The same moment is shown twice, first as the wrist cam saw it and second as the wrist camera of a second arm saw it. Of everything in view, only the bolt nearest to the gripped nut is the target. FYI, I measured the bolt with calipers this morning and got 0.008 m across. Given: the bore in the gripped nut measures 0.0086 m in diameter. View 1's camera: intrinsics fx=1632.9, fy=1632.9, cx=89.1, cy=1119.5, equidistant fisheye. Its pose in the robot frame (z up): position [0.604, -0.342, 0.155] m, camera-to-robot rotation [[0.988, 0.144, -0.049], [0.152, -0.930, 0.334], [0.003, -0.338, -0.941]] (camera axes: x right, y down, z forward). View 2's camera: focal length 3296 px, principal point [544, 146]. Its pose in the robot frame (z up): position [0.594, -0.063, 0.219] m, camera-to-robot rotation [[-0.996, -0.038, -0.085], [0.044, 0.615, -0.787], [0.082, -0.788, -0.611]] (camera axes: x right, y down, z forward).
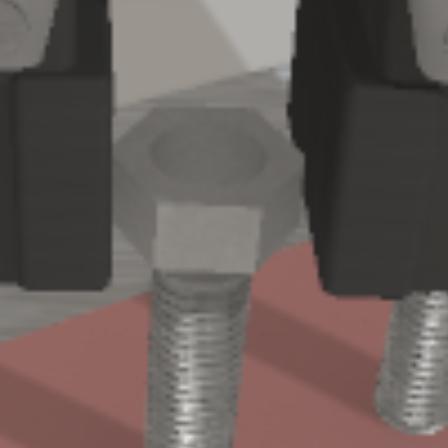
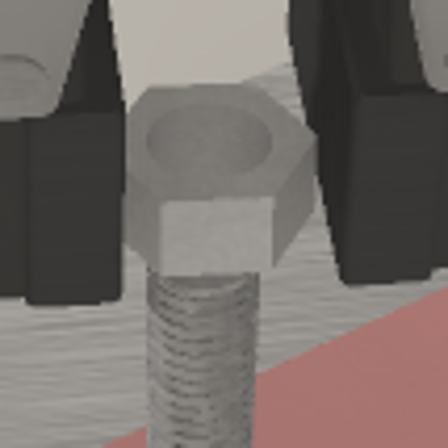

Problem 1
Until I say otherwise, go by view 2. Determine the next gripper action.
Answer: It's lined up and straight, so slide it straight on.
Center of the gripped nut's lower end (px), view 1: [202, 222]
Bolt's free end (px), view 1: [203, 256]
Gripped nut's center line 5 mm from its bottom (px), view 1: [206, 172]
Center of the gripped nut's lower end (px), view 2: [208, 218]
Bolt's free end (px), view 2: [204, 255]
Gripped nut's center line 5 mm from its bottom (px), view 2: [209, 161]
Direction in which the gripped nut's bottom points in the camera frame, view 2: [-0.08, 0.79, 0.61]
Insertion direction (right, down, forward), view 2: [-0.08, 0.79, 0.61]
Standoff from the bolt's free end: 3.4 mm
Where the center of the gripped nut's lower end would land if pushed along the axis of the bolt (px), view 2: [207, 256]
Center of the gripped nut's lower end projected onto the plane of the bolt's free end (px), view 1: [200, 255]
